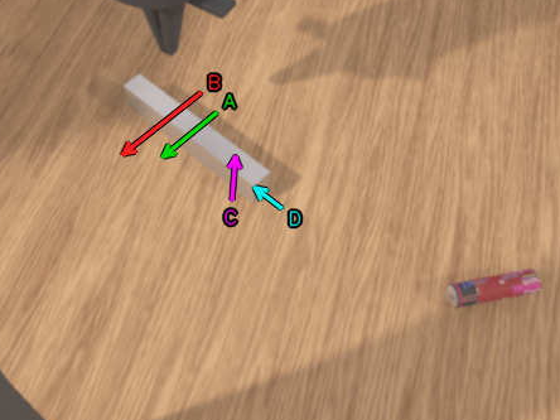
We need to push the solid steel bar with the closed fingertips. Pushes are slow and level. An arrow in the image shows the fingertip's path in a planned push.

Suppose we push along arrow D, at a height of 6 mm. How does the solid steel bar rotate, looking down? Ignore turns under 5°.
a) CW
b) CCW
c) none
c
